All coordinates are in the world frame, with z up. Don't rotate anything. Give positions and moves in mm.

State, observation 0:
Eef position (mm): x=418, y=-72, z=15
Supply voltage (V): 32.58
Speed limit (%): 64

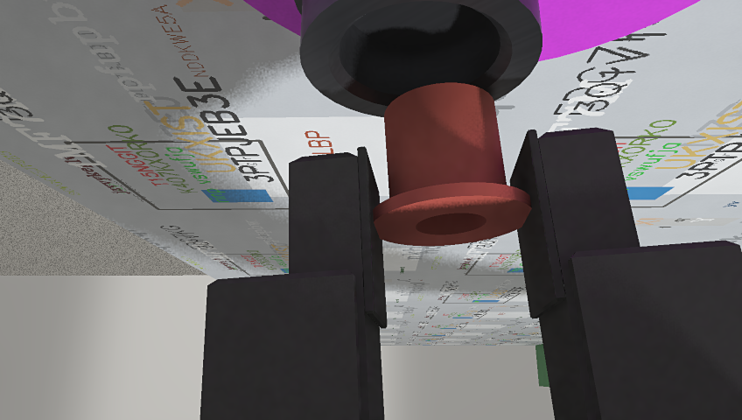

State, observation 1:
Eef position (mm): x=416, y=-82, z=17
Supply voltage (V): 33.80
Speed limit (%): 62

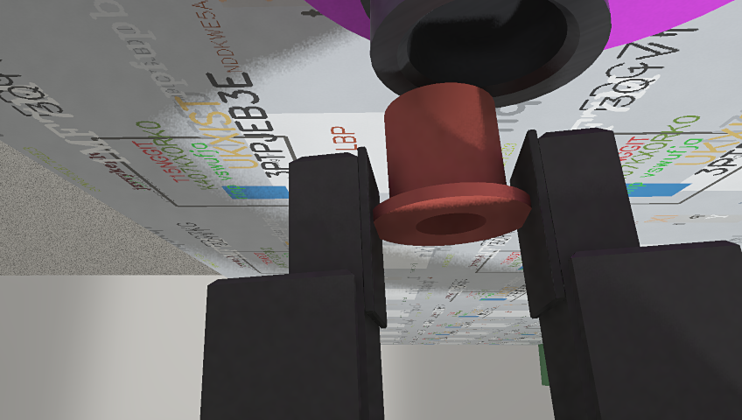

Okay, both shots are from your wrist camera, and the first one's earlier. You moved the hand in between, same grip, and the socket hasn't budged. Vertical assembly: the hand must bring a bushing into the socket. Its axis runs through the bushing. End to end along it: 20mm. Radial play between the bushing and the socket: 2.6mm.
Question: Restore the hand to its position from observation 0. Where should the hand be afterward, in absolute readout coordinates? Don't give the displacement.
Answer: x=418, y=-72, z=15
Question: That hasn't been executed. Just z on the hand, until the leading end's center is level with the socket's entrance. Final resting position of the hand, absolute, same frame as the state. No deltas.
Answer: x=416, y=-82, z=13
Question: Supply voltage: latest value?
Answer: 33.80 V
